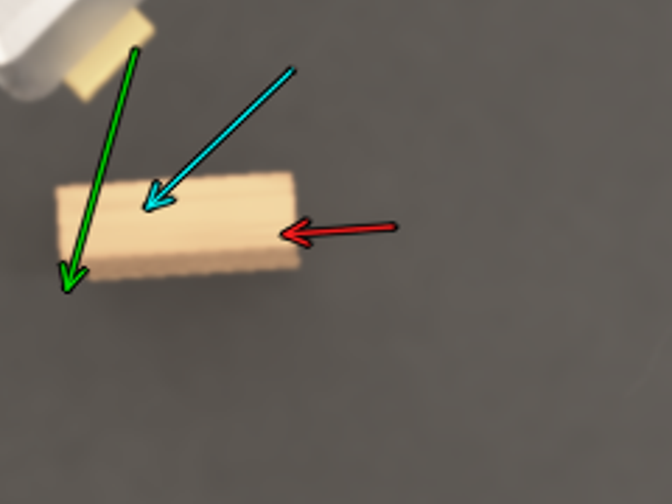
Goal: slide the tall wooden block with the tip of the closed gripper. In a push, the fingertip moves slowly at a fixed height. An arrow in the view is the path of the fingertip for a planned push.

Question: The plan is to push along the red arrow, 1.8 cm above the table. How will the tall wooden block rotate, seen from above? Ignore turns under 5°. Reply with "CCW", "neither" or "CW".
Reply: neither
